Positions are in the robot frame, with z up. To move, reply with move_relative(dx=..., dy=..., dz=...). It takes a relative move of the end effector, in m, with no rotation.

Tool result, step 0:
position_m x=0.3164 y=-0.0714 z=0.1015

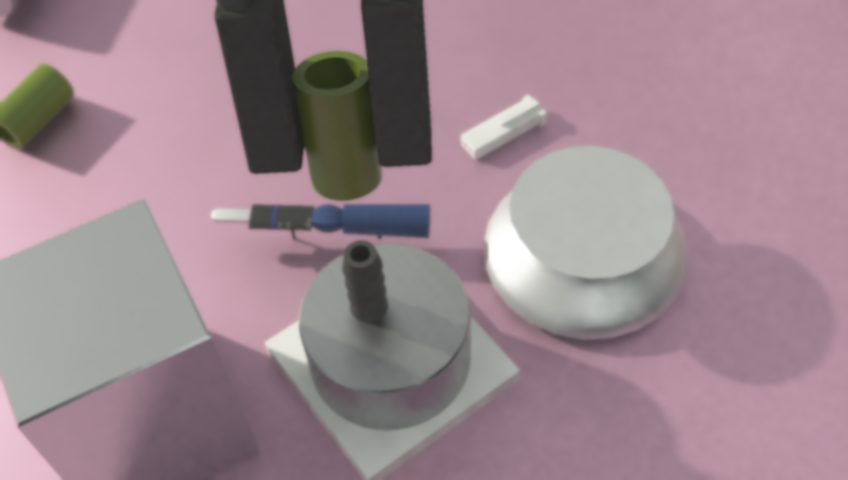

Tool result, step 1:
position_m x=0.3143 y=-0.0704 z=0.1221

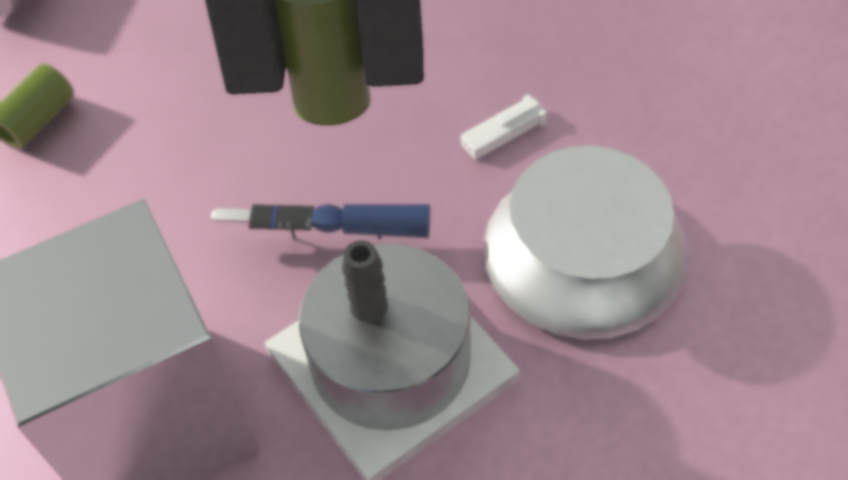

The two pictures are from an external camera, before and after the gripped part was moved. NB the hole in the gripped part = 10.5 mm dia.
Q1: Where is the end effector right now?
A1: x=0.3143 y=-0.0704 z=0.1221
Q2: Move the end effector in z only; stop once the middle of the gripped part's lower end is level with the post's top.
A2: move_relative(dx=0.0000, dy=0.0000, dz=-0.0598)
